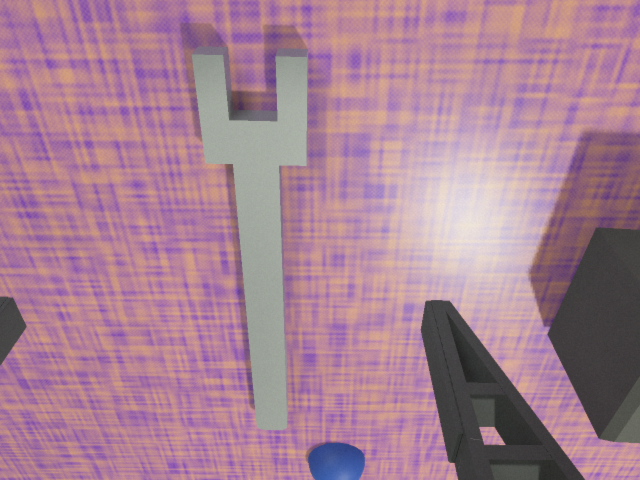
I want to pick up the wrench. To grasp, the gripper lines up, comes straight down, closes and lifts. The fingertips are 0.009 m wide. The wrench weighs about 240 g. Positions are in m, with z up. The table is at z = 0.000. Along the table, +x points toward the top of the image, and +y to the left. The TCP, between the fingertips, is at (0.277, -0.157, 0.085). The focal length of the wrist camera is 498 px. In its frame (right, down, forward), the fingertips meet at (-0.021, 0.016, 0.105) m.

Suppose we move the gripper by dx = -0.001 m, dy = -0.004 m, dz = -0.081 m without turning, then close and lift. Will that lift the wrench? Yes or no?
Yes

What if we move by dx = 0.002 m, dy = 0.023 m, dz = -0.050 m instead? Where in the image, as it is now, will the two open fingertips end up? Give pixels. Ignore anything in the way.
(26, 187) and (317, 188)

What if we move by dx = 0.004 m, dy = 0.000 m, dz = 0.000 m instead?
(14, 299) and (424, 302)
